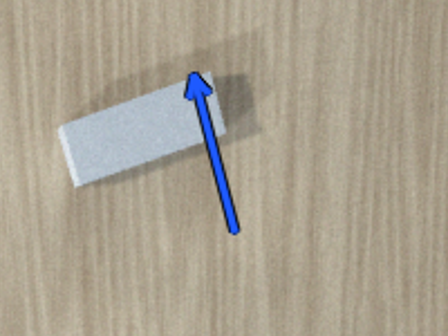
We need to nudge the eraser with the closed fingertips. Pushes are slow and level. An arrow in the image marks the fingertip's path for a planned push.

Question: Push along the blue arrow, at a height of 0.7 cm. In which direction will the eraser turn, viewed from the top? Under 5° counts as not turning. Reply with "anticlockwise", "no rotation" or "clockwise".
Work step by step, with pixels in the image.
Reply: The push goes from [234, 230] to [194, 76].
In the image, it goes mostly up.
The center of mass is at [140, 131].
The push's line passes right of the center of mass.
Pushing up, right of the center of mass, turns it counterclockwise.
Answer: anticlockwise
